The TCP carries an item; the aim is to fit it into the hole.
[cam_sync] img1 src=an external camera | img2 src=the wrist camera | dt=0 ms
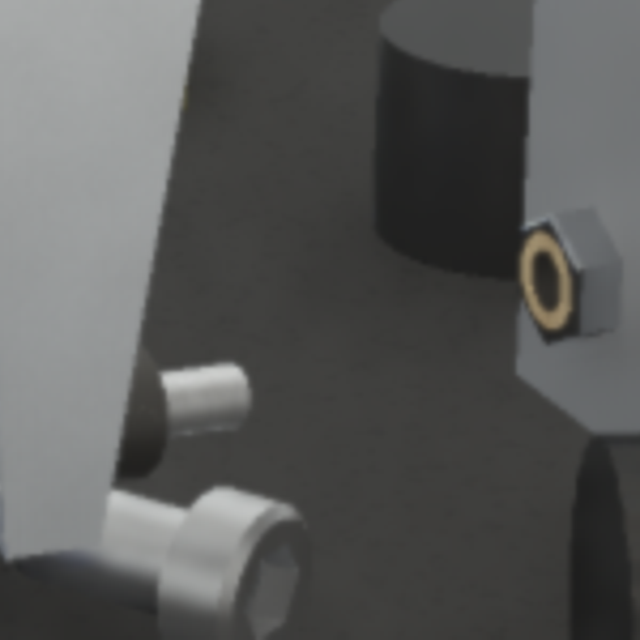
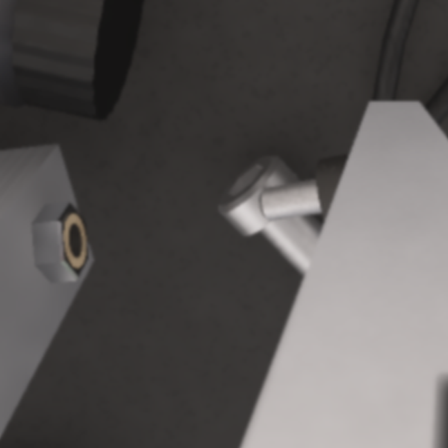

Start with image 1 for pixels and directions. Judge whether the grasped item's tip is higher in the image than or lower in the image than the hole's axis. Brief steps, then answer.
Leading end at (240, 394), hole at (546, 280)
Gap along the axis ≈ 30.0 mm
Pushed straight in, it lands at (542, 337)
Its miss has a component of 55.0 px toward the bottom of the picture
Scale that way ≈ 11.22 px/mm
Offset = 55.0 / 11.22 = 4.9 mm
Final answer: Lower
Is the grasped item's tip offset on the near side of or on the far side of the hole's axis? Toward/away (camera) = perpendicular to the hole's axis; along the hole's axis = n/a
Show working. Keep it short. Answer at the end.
Image 1: leading end at (240, 394), hole at (546, 280)
Image 2: leading end at (262, 205), hole at (75, 240)
Let g be the gap along the axis, d the offset away from image 1's camera, and s the offset downward in image 1
s ≈ 4.9 mm
In image 1 it looks 27.8 mm out along the axis: 0.88 g + 0.47 d = 27.8
In image 2 it looks -2.4 mm across the axis (down is positive): 0.58 d - 0.81 s = -2.4
Solving: g = 30.1 mm, d = 2.7 mm
Final answer: Far side
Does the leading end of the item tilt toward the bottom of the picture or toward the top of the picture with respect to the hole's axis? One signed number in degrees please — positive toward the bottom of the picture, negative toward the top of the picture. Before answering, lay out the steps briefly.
Leading end at (240, 394)
10 mm back along its center line: (141, 408)
If it were straight, that would be at (134, 414)
The difference has a component of 5.2 px toward the top of the picture
At about 11.81 px/mm, that's 5.2 / 11.81 = 0.4 mm
Its back end leans asin(0.4 / 10) = 2° that way, so its leading end points toward the bottom of the picture
Final answer: 2
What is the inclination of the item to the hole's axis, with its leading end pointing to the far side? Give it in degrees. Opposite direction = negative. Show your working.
If it were straight, the item would be seen about 66° from end-on
It's seen about 57° from end-on
Its back end leans 66 - 57 = 9° to the near side, so its leading end points to the far side
Final answer: 9
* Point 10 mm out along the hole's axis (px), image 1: (448, 298)
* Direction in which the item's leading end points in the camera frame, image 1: [0.76, -0.01, 0.64]
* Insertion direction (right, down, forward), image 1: [0.84, -0.09, 0.53]
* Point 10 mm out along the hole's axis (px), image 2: (136, 234)
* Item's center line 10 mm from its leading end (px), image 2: (320, 195)
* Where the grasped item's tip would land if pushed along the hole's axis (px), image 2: (85, 225)
